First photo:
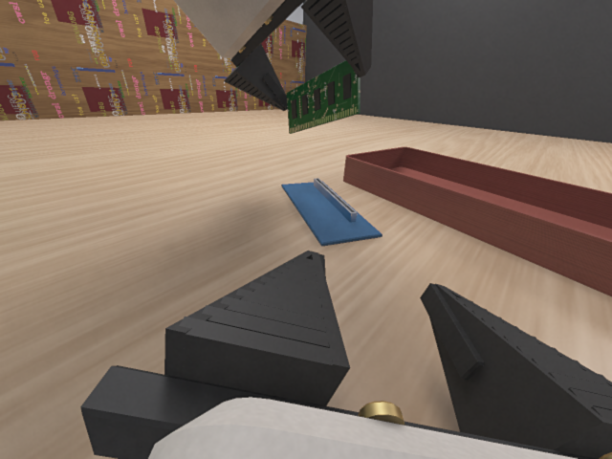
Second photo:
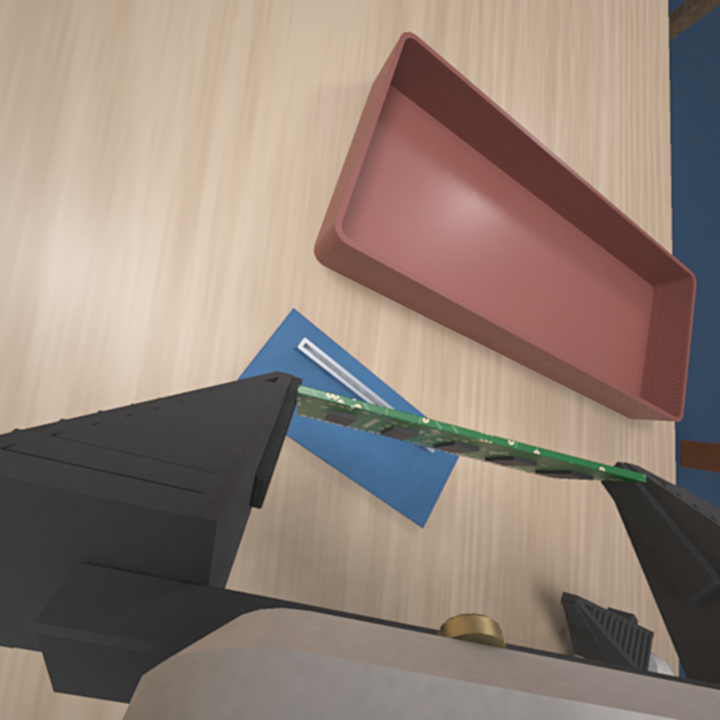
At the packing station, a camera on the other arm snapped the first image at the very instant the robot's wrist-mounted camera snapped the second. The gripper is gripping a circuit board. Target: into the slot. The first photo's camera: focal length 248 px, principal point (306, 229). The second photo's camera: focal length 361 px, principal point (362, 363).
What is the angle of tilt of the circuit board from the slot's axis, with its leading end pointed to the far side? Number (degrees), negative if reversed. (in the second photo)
16
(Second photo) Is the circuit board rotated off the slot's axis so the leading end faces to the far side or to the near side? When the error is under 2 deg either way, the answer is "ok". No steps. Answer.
Far side
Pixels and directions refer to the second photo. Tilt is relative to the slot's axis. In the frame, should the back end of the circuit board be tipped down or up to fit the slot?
down
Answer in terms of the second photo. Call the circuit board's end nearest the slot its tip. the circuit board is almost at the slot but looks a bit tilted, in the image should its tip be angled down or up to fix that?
its tip should be angled up.
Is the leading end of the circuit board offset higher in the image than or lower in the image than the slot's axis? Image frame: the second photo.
Lower
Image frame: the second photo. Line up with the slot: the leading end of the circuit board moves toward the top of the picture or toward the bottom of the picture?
Up
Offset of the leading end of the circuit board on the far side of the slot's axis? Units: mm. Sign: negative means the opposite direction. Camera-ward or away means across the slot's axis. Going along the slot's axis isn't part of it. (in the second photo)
-8.0
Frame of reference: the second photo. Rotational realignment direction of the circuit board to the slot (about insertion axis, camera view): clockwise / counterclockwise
clockwise
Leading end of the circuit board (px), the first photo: (318, 125)
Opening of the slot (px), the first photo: (332, 192)
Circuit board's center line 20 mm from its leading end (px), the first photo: (317, 94)
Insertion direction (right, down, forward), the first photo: [-0.04, 0.87, 0.50]
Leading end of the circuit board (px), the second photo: (427, 444)
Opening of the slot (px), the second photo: (373, 399)
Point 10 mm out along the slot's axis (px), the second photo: (384, 399)
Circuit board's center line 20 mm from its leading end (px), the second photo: (458, 440)
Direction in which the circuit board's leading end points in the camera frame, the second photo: [-0.18, 0.27, 0.95]
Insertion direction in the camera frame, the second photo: [-0.43, 0.07, 0.90]
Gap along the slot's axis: 51.7 mm
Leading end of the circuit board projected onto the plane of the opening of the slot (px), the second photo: (352, 428)
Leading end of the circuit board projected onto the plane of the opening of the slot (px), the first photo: (314, 194)
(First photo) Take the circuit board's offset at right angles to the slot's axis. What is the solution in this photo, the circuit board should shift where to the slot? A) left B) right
B
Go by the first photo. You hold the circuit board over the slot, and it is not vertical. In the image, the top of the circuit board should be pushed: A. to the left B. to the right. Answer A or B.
B
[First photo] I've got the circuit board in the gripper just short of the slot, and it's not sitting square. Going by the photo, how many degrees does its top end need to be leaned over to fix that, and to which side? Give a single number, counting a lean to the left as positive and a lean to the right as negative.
-7°
